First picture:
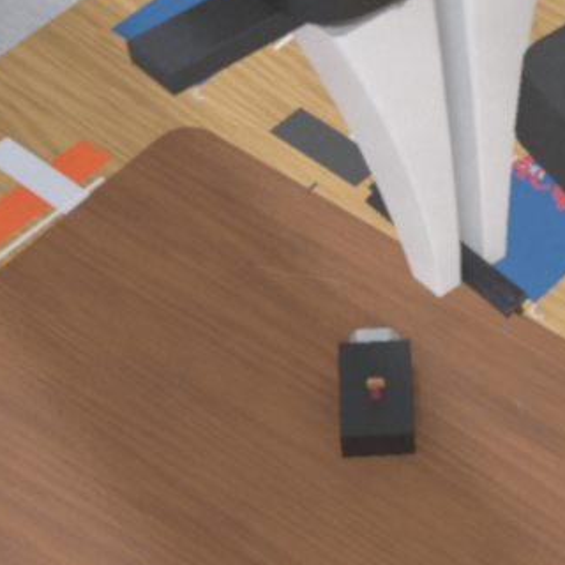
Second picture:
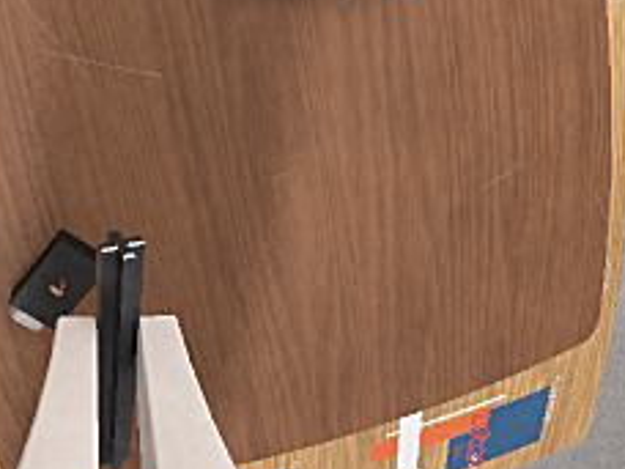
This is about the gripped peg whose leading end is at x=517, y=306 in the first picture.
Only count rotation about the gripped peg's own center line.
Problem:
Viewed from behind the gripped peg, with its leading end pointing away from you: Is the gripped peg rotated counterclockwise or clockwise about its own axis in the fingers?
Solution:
clockwise
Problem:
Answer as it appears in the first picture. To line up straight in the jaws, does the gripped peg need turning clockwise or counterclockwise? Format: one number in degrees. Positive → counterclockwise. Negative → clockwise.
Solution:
-19
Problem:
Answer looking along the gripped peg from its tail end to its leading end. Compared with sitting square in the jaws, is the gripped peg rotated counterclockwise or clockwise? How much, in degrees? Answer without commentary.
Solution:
clockwise, 19°
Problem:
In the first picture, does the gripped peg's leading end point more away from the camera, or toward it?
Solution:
toward
